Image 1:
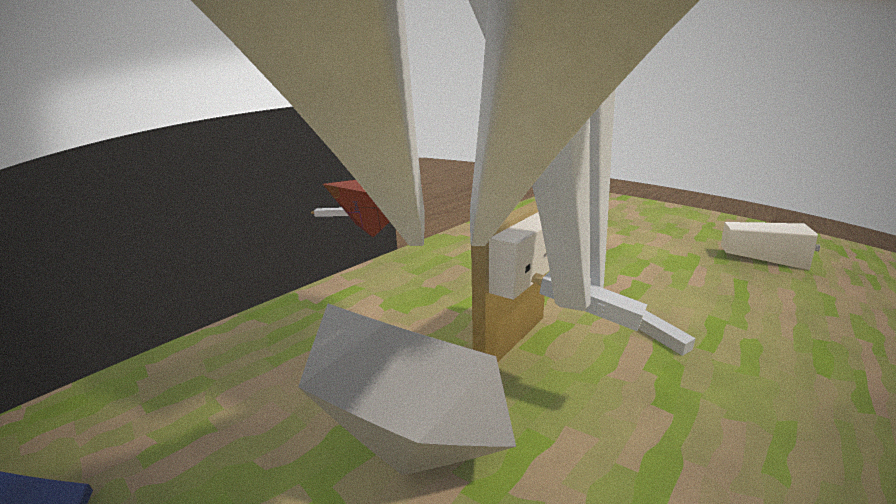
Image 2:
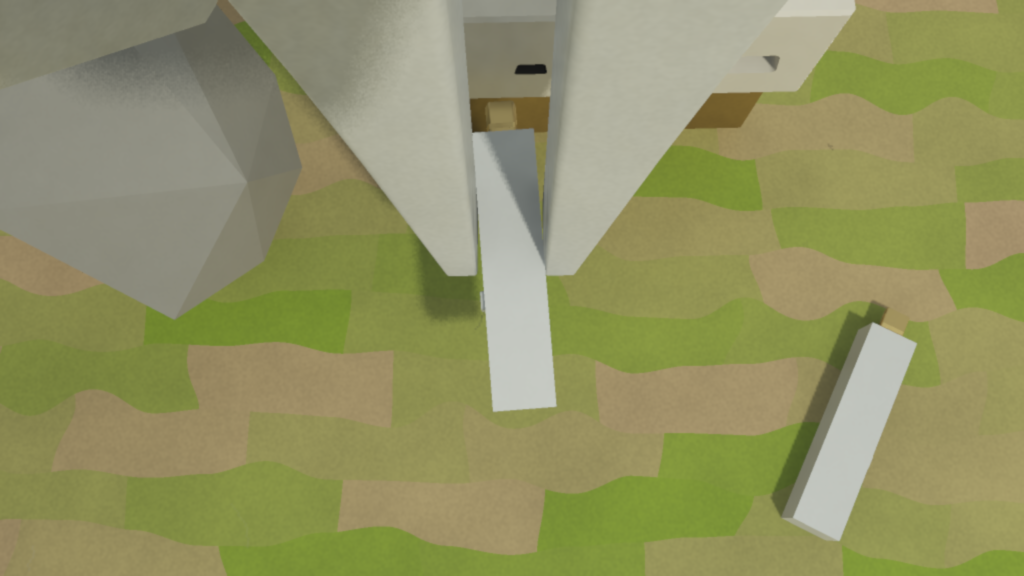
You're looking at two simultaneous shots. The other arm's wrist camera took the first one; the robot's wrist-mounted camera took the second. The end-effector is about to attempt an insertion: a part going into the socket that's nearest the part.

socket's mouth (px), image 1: (527, 268)
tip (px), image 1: (533, 277)
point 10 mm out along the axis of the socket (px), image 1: (550, 273)
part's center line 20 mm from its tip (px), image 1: (580, 294)
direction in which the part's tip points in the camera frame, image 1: [-0.82, -0.31, 0.47]
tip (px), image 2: (500, 103)
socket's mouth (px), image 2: (531, 69)
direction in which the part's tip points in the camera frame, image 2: [-0.08, -0.99, 0.09]
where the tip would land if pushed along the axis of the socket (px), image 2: (499, 72)
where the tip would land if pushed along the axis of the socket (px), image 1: (522, 274)
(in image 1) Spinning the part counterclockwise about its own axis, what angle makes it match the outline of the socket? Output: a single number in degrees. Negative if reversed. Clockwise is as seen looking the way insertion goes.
-1
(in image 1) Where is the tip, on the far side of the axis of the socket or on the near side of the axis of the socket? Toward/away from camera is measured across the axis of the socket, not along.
near side
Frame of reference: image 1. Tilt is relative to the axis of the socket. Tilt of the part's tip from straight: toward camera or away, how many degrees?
Toward, 6°
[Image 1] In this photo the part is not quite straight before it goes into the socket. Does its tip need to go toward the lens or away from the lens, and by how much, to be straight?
Away from the lens, 6°
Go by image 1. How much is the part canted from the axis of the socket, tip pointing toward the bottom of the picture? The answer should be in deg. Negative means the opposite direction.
-7
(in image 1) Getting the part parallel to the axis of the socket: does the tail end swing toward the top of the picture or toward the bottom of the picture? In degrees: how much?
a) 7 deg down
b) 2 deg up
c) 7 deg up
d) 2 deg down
c
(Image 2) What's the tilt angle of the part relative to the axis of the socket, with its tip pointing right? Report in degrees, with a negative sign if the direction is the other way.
-2
